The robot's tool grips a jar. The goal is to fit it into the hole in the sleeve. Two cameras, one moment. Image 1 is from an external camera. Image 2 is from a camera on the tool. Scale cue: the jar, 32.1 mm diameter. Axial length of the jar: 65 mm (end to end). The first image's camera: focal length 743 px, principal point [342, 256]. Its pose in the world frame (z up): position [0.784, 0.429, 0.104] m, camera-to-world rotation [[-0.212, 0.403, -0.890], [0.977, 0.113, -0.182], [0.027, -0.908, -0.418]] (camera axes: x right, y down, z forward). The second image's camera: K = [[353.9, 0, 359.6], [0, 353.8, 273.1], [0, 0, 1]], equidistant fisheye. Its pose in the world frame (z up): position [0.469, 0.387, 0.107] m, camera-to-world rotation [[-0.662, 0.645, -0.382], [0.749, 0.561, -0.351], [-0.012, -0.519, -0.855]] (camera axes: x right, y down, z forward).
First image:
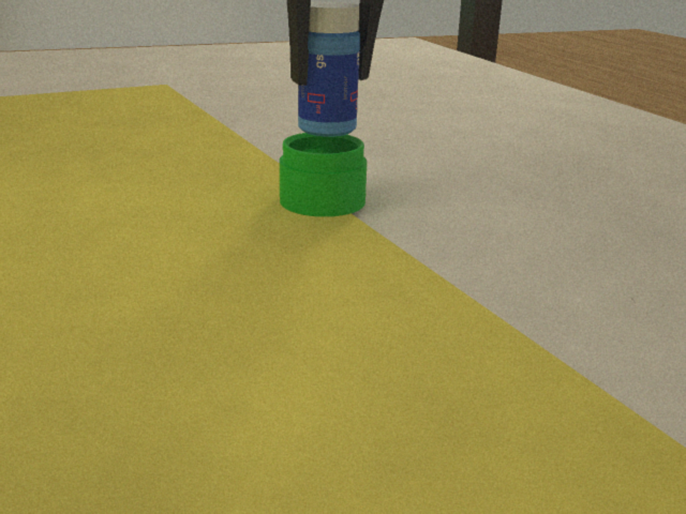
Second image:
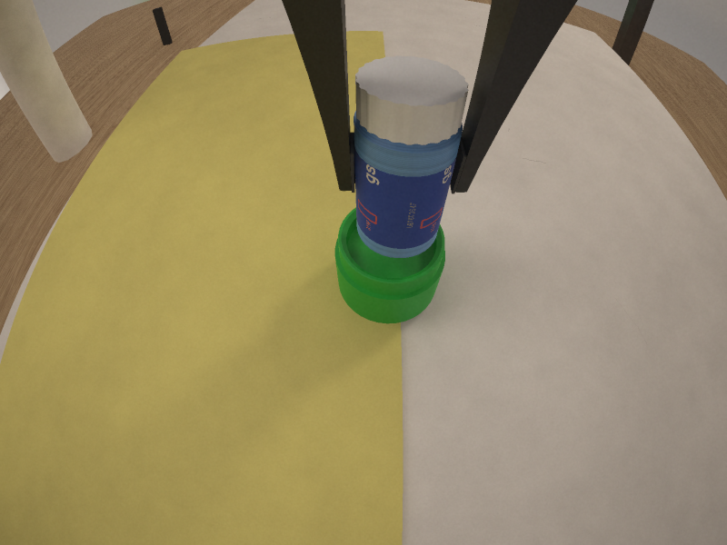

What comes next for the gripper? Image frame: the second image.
It's lined up and straight, so push it straight in.
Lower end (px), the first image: [327, 129]
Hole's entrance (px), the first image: [323, 142]
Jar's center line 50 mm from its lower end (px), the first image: [329, 35]
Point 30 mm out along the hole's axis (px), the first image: [324, 88]
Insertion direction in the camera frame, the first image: [-0.03, 0.91, 0.42]
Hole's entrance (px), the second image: [392, 236]
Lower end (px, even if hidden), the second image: [397, 227]
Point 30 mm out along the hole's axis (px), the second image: [397, 184]
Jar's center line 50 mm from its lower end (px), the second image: [408, 122]
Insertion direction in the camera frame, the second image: [0.01, 0.52, 0.85]
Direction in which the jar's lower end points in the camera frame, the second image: [0.01, 0.52, 0.85]
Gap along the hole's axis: 7 mm
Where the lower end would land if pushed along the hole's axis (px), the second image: [395, 238]
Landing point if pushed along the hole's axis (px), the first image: [327, 142]
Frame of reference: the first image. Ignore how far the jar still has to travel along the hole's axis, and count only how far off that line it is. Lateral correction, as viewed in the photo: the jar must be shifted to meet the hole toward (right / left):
Left
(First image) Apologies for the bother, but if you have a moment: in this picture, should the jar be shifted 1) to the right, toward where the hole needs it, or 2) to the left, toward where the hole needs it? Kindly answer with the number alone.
2
